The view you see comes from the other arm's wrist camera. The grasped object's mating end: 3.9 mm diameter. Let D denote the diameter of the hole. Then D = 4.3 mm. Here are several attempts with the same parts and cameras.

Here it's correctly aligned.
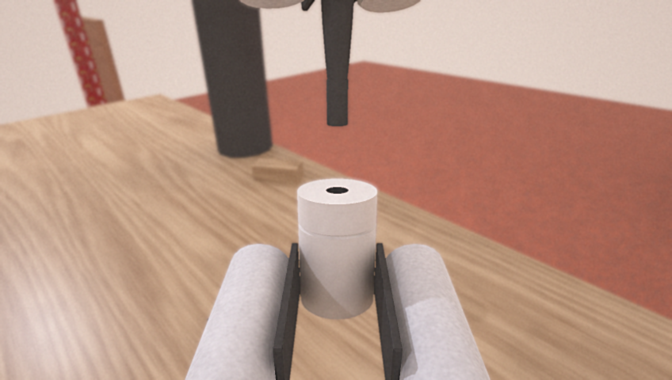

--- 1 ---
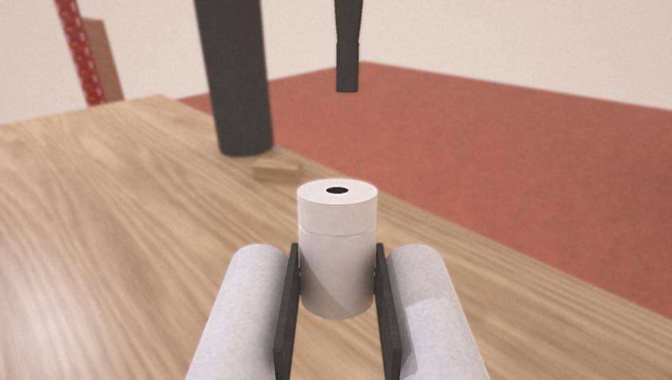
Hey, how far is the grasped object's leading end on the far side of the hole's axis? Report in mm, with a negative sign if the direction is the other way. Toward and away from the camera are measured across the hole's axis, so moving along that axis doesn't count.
-1.2
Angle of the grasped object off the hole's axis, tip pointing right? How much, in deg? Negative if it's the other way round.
-1
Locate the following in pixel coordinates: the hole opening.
x=337, y=190
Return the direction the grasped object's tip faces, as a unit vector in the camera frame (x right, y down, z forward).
[-0.01, 0.94, 0.33]

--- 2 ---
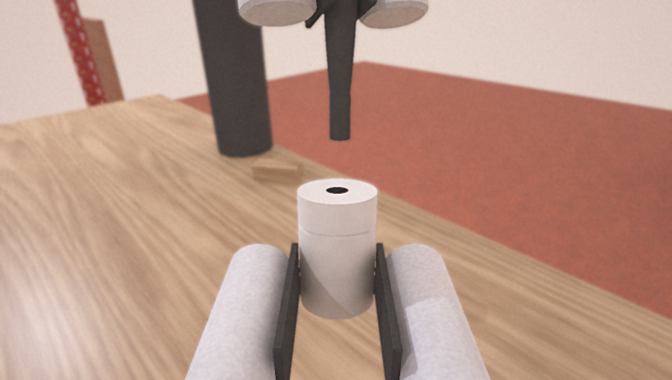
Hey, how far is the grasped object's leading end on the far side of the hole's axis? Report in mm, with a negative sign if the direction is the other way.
1.0
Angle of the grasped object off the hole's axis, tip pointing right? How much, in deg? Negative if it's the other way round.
0
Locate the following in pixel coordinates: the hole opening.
x=337, y=190
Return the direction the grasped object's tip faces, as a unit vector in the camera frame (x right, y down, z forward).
[0.00, 0.94, 0.33]

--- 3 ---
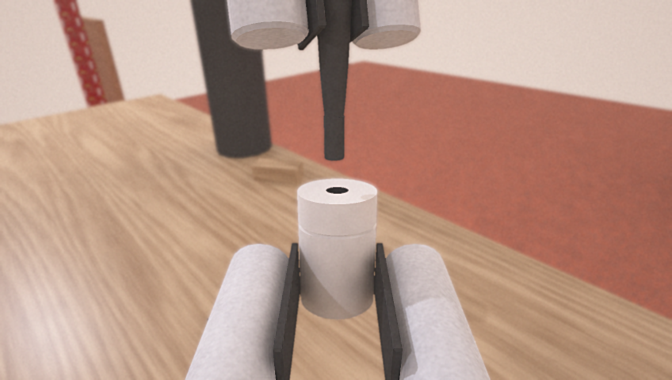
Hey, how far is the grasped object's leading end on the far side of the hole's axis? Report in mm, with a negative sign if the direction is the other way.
1.2
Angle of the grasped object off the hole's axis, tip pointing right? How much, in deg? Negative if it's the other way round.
0
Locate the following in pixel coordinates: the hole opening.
x=337, y=190
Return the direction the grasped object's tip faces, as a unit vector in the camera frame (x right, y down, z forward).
[0.00, 0.93, 0.37]

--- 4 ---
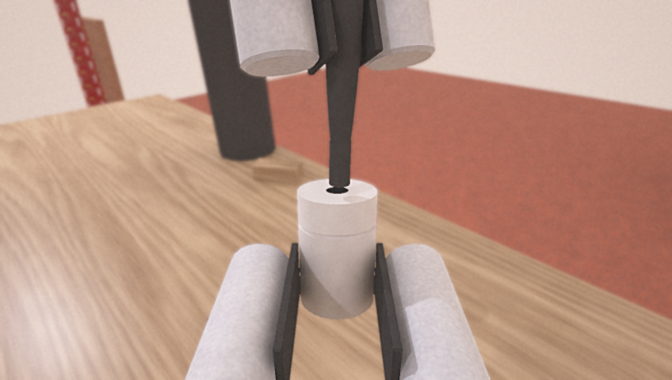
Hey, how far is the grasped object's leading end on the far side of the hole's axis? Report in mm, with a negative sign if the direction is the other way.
-2.9
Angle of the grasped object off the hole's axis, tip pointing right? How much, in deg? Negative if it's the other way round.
-1
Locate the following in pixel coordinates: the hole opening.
x=337, y=190
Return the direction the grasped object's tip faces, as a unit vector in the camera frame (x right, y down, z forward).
[-0.02, 0.93, 0.36]

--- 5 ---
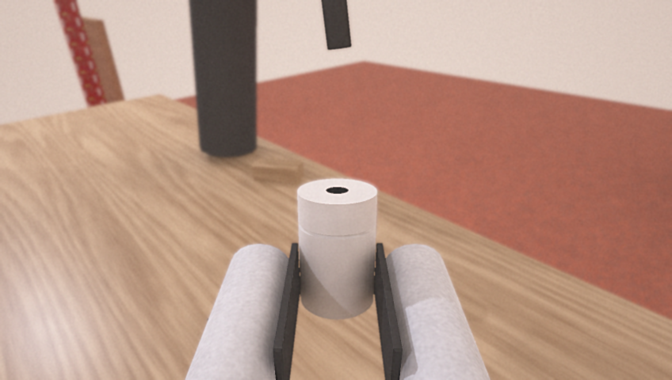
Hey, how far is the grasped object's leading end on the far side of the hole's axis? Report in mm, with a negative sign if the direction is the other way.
-5.9
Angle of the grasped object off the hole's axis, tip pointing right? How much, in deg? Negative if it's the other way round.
7
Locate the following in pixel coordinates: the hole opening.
x=337, y=190
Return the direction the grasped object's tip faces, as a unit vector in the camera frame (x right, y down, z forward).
[0.12, 0.92, 0.37]

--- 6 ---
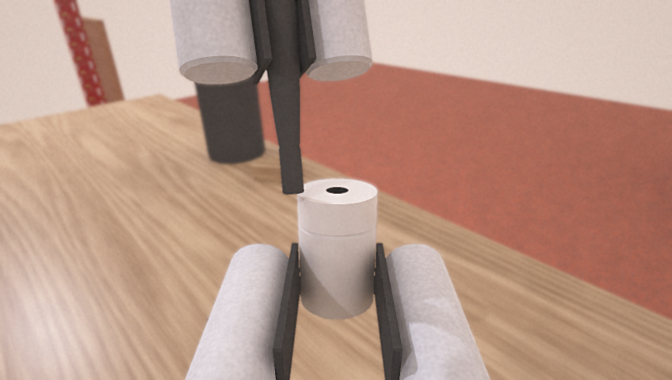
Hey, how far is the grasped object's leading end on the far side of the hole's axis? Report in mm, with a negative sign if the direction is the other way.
-4.2
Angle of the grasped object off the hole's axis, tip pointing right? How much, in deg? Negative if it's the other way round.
3
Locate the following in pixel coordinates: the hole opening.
x=337, y=190
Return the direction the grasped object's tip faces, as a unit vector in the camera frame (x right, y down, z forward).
[0.06, 0.98, 0.17]

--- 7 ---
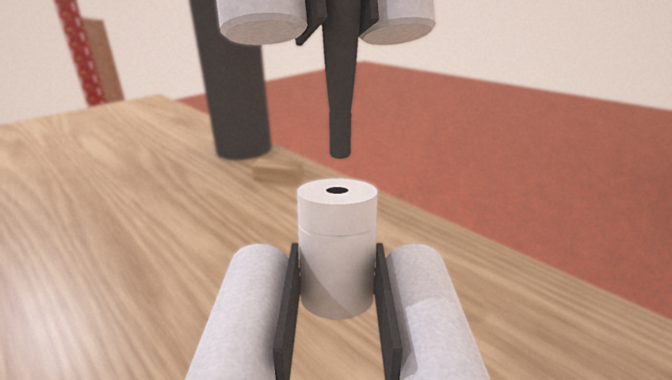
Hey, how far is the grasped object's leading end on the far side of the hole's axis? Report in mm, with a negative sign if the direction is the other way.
-1.1
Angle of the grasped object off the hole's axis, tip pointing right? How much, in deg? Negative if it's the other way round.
0
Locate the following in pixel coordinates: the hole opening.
x=337, y=190
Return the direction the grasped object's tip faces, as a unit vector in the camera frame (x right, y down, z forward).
[0.00, 0.81, 0.59]
